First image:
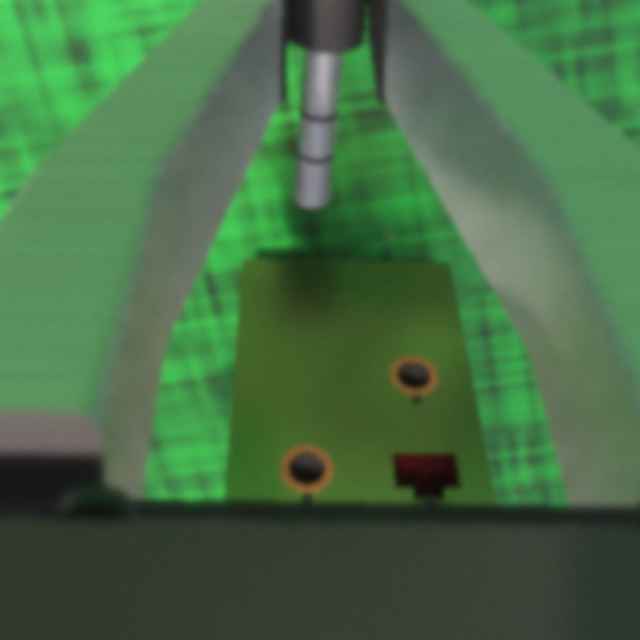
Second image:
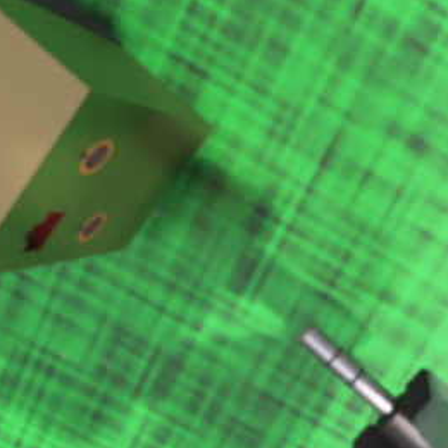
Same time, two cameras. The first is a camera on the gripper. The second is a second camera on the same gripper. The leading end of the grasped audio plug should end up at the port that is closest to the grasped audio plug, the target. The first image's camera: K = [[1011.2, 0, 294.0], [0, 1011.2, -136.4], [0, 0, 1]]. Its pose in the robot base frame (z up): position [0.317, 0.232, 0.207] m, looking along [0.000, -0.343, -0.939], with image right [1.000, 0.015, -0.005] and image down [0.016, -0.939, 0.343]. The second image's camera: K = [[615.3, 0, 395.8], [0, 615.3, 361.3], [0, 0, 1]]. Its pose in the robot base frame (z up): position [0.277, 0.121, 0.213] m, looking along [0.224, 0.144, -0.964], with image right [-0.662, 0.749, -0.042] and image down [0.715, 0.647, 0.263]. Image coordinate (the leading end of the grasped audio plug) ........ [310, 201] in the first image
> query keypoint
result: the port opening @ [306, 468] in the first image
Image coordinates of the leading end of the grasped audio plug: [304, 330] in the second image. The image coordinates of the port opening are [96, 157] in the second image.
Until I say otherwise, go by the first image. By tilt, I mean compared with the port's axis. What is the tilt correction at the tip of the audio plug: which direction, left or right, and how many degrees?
Right, 3°
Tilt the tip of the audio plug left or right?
Right
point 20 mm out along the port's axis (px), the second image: [166, 216]
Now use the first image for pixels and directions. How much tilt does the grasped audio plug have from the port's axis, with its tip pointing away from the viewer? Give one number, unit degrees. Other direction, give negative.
-5
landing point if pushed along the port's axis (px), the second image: [97, 155]
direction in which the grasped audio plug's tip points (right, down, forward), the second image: [-0.71, -0.66, -0.24]
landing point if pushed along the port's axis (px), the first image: [303, 470]
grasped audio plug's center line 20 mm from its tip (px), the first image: [320, 93]
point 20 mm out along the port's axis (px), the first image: [308, 388]
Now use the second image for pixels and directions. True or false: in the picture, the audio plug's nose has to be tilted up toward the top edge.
False
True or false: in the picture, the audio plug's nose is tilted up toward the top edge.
True
